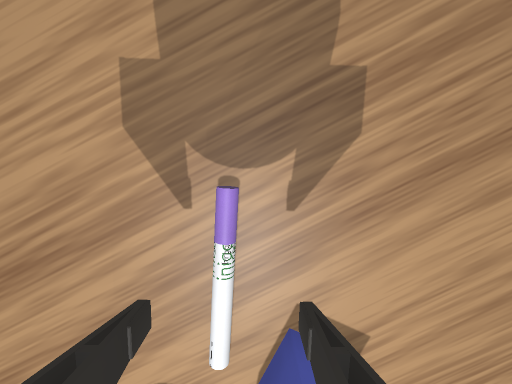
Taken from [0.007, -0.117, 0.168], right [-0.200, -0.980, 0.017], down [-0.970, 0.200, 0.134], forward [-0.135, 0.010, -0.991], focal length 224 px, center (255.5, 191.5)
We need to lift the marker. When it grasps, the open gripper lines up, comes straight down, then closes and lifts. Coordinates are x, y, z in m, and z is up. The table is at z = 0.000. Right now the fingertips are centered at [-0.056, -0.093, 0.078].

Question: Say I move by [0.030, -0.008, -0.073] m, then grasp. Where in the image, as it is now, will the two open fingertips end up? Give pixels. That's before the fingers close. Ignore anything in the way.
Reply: [194, 207] and [281, 209]

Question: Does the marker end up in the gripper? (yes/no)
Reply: yes

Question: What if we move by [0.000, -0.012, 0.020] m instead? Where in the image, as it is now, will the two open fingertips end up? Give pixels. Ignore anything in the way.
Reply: [158, 345] and [342, 346]

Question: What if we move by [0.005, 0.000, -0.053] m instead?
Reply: [185, 252] and [281, 254]

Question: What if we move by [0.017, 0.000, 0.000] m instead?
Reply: [140, 276] and [291, 279]

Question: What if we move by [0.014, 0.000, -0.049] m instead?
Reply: [179, 241] and [279, 243]
